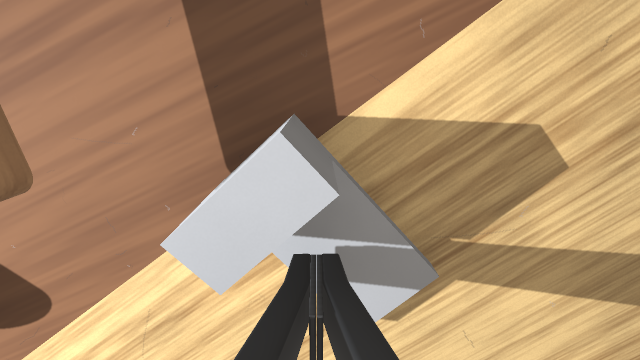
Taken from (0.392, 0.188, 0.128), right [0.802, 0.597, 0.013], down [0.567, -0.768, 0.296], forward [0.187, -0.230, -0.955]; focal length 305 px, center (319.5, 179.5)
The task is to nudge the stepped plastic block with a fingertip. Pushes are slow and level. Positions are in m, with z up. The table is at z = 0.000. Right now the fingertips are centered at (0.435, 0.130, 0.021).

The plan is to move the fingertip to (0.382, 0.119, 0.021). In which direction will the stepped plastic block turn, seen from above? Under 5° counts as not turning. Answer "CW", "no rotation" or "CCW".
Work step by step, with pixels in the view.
The push goes from (316, 272) to (185, 220).
In the view, it goes mostly left.
The center of mass is at (302, 217).
The push's line passes below the center of mass.
Pushing left, below the center of mass, turns it clockwise.
Answer: CW

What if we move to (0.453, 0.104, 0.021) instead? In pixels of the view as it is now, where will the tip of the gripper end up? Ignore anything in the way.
(313, 334)
